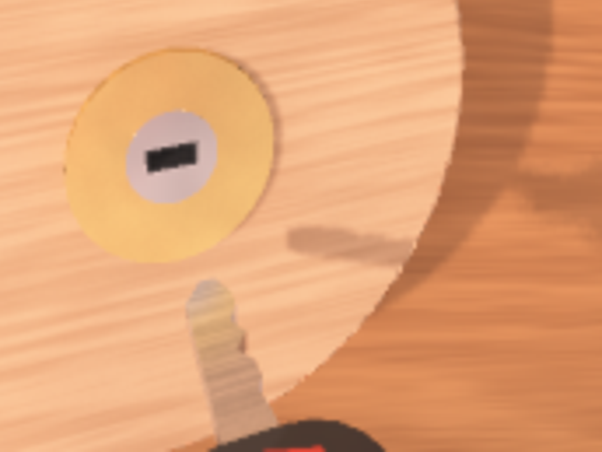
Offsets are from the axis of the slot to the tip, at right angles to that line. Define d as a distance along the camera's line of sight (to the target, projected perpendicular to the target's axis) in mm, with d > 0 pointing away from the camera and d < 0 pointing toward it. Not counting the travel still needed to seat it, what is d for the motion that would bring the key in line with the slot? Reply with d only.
-11.3

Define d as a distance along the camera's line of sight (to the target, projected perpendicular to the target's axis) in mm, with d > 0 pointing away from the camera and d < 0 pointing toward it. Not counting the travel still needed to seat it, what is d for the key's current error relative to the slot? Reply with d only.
11.3

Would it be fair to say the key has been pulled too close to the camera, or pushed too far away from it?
pushed

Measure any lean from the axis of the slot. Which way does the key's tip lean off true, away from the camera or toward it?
Toward

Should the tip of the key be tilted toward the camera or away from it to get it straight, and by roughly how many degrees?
Away from the camera, 6°
